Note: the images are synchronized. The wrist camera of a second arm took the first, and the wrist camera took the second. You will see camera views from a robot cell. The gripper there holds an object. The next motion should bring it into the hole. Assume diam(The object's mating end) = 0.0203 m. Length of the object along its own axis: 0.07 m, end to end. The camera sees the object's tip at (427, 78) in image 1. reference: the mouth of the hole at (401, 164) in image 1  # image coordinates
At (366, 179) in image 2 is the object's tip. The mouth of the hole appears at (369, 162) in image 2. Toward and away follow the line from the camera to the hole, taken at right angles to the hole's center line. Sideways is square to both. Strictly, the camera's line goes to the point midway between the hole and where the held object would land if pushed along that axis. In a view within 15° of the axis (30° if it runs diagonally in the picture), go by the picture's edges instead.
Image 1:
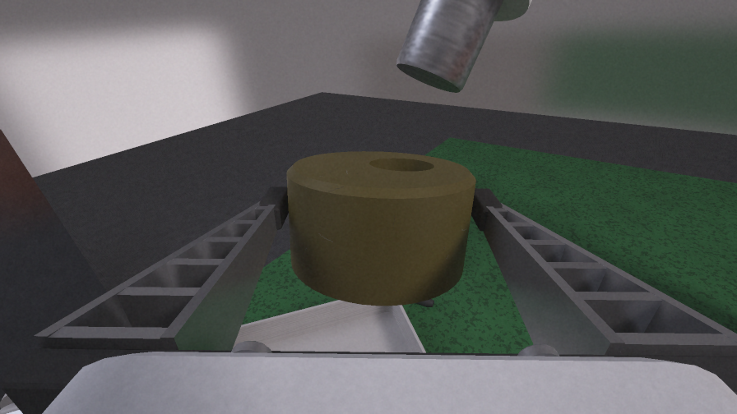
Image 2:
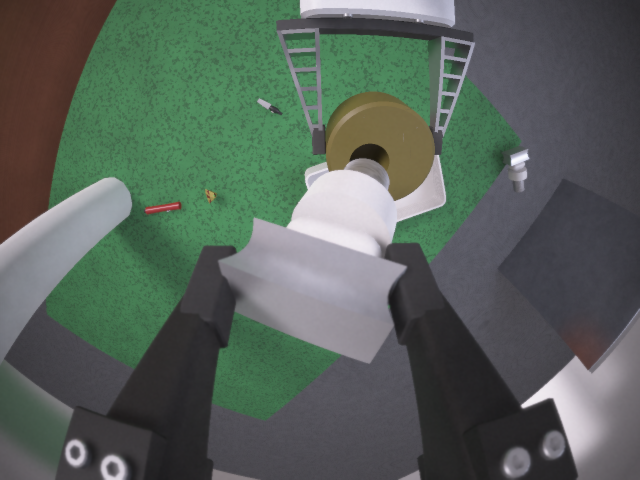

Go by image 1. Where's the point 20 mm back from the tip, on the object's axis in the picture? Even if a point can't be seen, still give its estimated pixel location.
(459, 4)
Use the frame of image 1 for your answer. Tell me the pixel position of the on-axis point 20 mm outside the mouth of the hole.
(406, 97)
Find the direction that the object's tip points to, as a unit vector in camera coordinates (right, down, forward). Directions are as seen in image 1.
[-0.38, 0.89, 0.25]
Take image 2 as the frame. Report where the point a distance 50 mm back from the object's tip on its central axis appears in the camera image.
(325, 263)
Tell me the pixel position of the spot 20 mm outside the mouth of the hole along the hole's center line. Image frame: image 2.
(376, 180)
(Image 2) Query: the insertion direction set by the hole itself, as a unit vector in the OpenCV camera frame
[0.01, -0.62, 0.79]
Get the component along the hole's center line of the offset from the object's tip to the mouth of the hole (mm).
25.3 mm
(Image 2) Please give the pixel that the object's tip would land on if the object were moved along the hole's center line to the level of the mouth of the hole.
(358, 156)
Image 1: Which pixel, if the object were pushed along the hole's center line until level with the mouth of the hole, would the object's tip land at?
(420, 166)
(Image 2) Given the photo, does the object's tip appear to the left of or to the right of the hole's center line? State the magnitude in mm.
Left, 4.0 mm
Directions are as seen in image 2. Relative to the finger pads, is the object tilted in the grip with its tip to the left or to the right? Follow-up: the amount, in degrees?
Right, 22°
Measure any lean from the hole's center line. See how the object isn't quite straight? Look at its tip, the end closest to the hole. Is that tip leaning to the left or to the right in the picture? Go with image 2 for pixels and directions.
Right
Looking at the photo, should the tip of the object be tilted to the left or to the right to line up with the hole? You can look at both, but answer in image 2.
To the left.
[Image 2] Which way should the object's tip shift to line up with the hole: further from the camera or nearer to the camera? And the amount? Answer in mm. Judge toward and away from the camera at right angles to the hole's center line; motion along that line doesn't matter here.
Further, 5.0 mm
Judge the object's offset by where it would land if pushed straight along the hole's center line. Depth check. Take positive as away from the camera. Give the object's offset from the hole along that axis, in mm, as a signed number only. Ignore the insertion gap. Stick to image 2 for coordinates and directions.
-5.0
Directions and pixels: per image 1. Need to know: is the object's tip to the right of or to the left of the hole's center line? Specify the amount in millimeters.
Right, 5.9 mm
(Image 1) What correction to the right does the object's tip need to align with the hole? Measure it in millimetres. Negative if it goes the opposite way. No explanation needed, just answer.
-5.9
